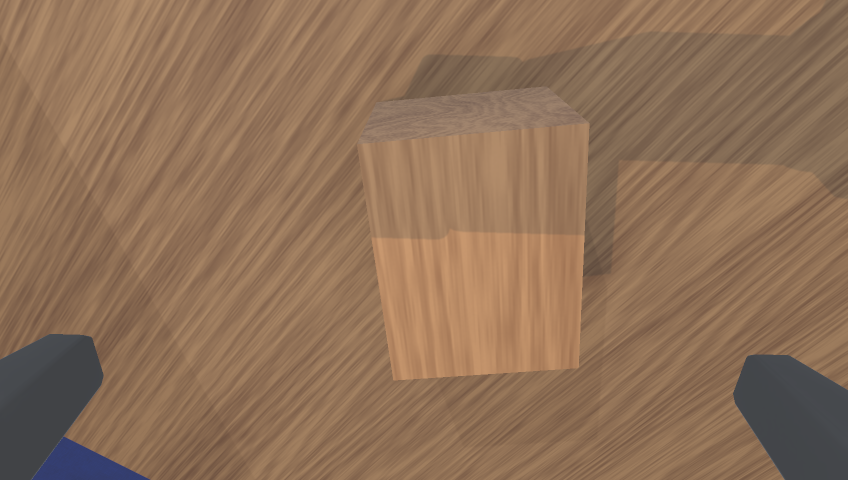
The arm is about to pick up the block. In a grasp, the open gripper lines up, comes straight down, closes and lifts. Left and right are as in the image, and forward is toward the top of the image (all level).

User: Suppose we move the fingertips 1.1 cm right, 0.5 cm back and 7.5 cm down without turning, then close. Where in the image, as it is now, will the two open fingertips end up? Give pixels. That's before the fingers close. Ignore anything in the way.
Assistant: (297, 196) and (629, 205)

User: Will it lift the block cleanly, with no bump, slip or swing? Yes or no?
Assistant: Yes

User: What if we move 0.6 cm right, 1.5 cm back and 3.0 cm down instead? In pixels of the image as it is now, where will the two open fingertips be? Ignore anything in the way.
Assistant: (231, 320) and (671, 333)

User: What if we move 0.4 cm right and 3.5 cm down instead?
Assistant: (220, 245) and (668, 258)
